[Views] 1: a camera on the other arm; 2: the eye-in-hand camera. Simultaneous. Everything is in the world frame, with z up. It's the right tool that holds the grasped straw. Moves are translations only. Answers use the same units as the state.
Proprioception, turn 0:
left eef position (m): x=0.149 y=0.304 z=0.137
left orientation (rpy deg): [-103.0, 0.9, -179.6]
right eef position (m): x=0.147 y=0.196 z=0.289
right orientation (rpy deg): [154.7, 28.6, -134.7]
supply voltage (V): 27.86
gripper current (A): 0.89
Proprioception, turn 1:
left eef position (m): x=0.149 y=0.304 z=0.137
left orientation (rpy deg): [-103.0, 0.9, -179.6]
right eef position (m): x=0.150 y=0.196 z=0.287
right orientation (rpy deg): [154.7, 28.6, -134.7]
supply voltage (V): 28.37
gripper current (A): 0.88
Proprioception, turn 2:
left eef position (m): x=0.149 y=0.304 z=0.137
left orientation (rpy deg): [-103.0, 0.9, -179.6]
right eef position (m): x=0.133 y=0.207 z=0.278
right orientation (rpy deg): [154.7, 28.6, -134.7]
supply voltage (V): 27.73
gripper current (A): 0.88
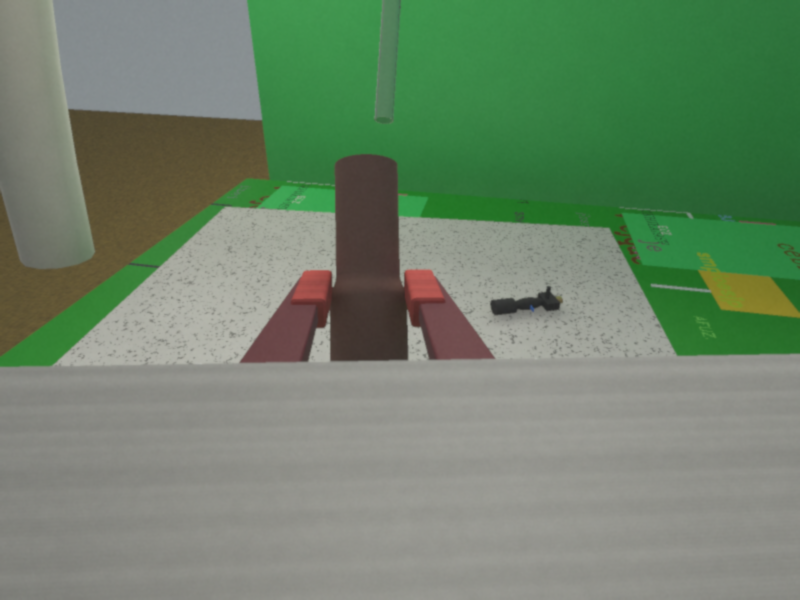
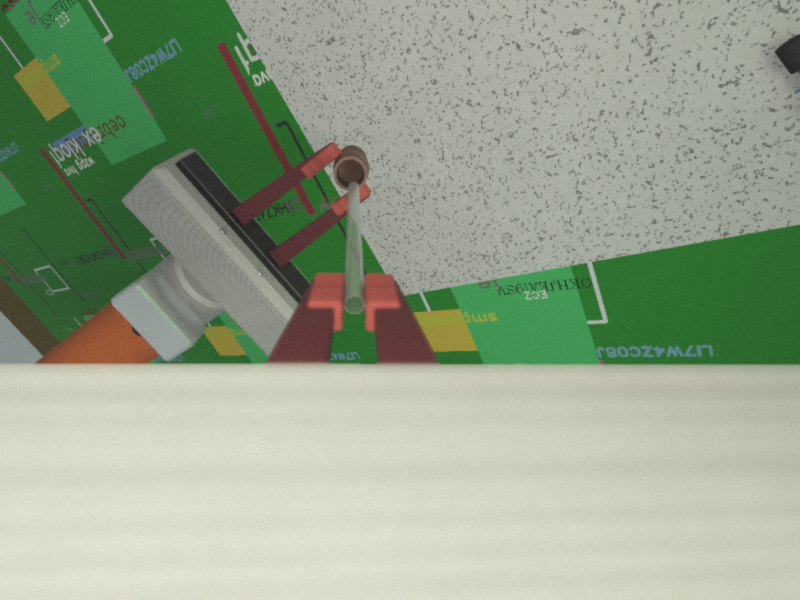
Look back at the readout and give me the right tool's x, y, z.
x=0.133 y=0.207 z=0.278
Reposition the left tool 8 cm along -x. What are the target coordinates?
x=0.069 y=0.304 z=0.137
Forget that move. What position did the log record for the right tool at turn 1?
x=0.150 y=0.196 z=0.287
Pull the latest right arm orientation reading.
[154.7, 28.6, -134.7]
